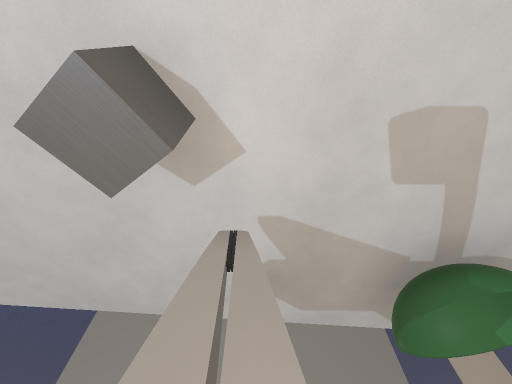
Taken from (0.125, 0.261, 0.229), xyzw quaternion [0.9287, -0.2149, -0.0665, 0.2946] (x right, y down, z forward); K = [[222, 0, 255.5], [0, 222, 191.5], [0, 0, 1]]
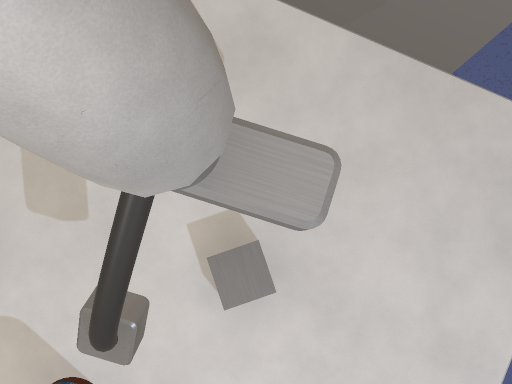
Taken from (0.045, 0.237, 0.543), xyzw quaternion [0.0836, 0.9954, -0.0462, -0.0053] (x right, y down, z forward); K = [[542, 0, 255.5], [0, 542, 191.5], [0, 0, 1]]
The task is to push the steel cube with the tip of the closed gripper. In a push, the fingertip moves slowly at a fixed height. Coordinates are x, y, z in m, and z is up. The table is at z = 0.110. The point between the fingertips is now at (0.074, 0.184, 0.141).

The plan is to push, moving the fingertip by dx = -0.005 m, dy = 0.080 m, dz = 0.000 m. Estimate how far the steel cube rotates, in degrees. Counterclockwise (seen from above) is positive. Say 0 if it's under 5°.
33
